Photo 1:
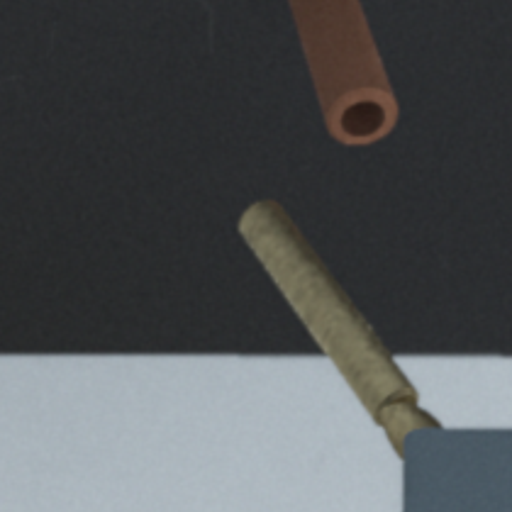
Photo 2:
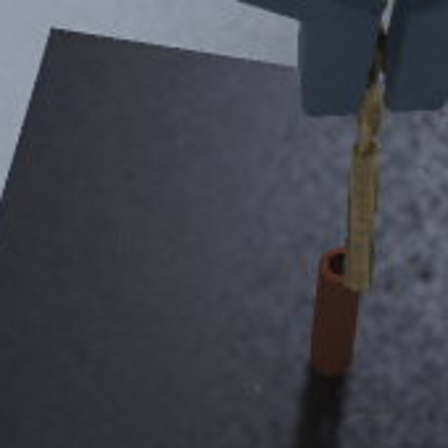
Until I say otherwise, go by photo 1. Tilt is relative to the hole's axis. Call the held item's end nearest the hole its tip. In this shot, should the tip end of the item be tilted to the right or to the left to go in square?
It should be tilted to the right.
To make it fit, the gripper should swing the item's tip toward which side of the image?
Right
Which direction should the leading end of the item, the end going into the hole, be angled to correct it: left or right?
right
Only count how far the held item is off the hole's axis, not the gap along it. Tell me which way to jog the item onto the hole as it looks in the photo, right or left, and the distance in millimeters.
Right, 12.0 millimeters
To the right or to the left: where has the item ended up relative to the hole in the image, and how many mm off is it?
To the left, 12.0 mm
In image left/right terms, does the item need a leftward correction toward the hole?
No
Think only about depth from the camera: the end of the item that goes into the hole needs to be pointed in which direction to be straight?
Away from the camera
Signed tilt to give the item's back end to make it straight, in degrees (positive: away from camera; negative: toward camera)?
-4°
